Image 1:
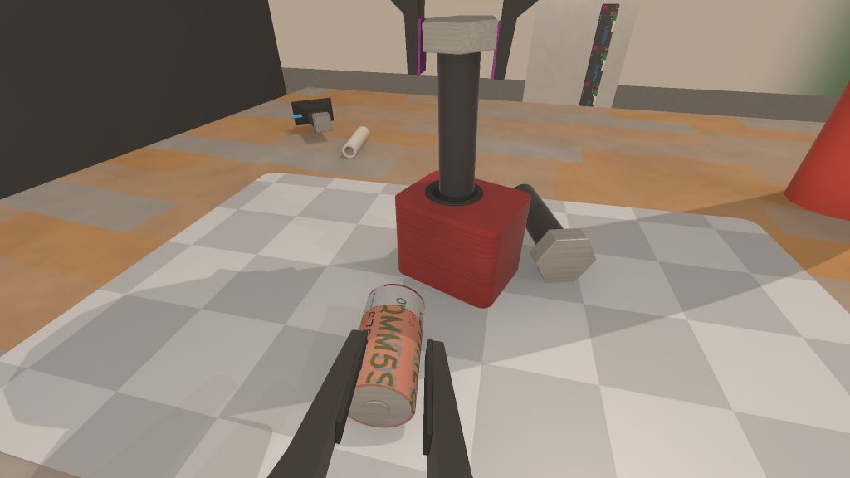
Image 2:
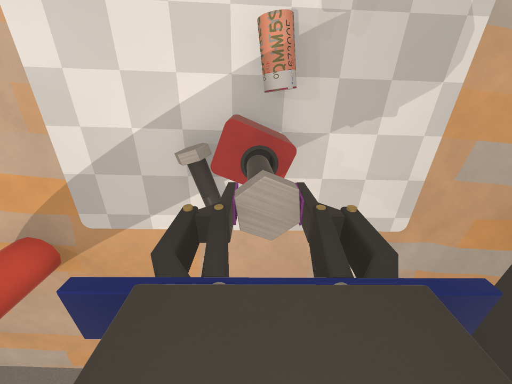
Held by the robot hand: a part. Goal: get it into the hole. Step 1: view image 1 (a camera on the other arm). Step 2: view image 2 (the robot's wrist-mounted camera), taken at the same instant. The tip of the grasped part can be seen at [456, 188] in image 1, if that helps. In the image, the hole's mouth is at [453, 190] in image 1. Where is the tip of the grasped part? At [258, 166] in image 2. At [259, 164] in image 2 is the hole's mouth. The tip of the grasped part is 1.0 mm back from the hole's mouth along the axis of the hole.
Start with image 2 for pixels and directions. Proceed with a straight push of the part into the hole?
Yes. It's lined up and straight, so slide it straight in.
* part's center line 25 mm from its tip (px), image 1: [457, 151]
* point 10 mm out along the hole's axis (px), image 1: [454, 176]
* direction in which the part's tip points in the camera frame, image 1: [0.04, 0.81, 0.58]
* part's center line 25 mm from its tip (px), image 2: [259, 173]
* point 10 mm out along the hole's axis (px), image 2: [259, 167]
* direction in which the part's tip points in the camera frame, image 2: [-0.05, -0.38, 0.92]
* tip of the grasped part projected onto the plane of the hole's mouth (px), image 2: [258, 165]
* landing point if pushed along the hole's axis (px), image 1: [456, 190]
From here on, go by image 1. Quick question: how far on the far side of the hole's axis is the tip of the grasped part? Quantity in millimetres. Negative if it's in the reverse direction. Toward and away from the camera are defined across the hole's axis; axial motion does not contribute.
0.9
